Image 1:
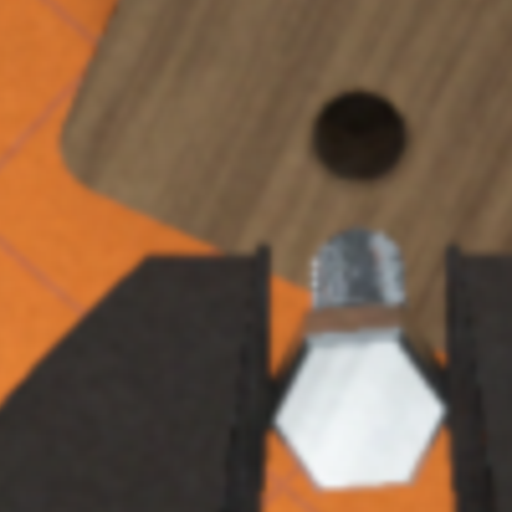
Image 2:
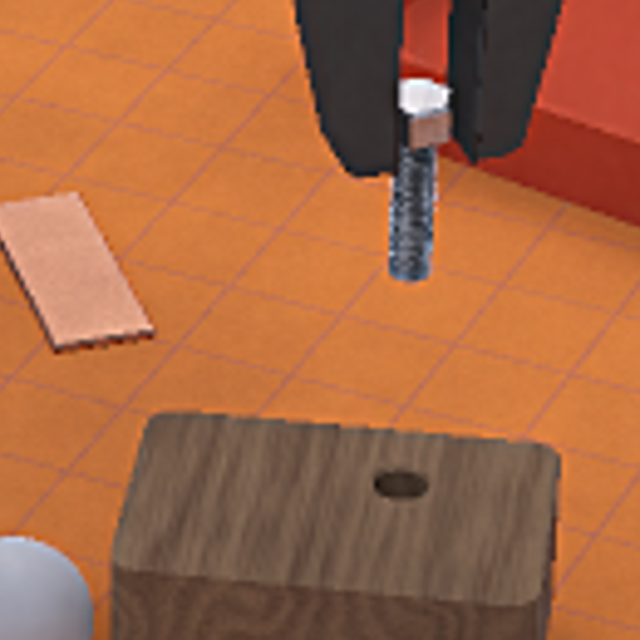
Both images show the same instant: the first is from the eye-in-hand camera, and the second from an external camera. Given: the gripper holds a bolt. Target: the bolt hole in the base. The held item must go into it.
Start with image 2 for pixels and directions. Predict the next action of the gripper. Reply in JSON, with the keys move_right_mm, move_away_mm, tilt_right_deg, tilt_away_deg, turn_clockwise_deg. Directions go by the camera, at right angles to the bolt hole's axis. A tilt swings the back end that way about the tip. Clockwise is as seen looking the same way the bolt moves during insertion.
{"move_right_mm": -0.1, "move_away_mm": 0.0, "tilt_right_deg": 0, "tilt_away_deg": 0, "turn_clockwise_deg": 0}
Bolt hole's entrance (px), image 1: (359, 138)
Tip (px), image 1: (358, 269)
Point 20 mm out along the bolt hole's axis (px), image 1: (359, 209)
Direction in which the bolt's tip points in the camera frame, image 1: [0.00, -0.18, 0.98]
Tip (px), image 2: (409, 272)
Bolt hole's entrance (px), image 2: (400, 482)
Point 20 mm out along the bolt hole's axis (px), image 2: (405, 361)
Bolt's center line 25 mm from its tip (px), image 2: (415, 110)
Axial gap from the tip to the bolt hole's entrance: 34 mm
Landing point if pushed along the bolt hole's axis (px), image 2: (401, 482)
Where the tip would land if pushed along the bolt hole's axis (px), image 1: (358, 138)
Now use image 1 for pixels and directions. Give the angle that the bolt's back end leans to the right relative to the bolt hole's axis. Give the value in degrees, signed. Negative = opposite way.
0
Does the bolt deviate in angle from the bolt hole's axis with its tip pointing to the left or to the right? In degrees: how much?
0°
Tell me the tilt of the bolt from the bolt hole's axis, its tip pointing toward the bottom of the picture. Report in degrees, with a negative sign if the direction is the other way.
0
